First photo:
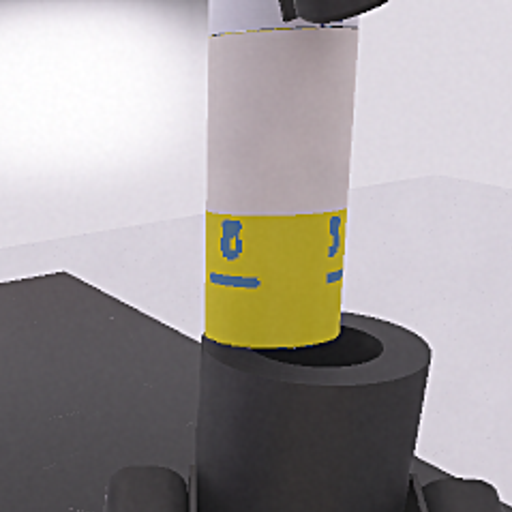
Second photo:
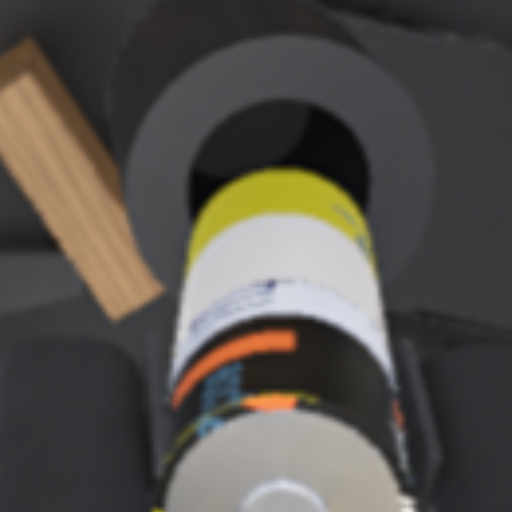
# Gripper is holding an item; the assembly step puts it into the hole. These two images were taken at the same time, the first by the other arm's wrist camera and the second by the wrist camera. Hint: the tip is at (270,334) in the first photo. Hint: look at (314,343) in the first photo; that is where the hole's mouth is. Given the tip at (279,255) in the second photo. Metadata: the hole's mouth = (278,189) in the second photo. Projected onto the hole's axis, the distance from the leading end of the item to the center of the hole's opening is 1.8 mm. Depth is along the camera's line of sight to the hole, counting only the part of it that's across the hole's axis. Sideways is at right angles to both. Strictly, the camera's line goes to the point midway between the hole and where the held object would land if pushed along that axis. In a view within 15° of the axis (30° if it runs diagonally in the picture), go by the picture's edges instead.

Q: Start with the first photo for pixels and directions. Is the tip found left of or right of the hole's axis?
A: Left
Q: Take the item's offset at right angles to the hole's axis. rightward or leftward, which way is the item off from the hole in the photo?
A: leftward
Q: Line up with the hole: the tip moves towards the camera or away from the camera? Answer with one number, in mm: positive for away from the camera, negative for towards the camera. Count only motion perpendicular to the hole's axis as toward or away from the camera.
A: 2.8
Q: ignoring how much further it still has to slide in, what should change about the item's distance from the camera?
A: make it farther
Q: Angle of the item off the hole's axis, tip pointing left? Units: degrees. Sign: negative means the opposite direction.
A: -3
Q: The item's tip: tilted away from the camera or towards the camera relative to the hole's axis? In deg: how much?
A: Towards, 6°
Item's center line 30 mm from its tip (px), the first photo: (279,100)
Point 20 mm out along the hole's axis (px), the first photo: (330,197)
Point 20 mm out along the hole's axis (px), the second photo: (306,242)
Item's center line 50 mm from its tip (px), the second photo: (281,438)
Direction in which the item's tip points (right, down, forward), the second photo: [0.19, -0.36, 0.91]
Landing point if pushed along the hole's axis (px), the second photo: (277,250)
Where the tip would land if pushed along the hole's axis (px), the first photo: (269,347)
